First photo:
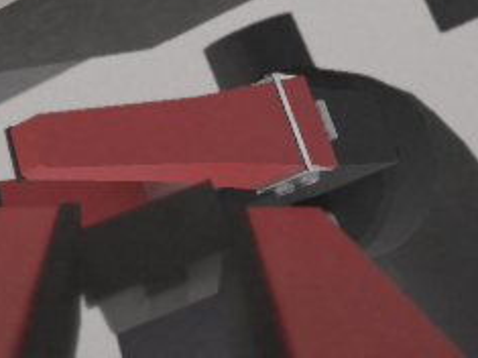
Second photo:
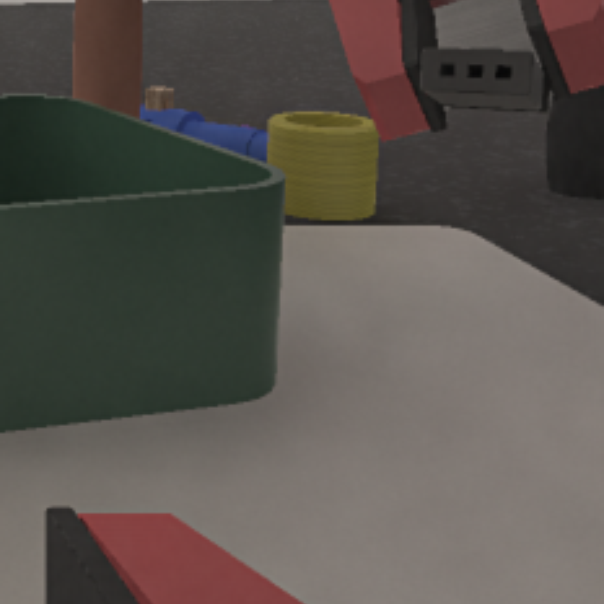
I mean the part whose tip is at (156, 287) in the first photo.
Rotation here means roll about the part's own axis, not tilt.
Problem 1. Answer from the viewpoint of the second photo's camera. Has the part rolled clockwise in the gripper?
yes
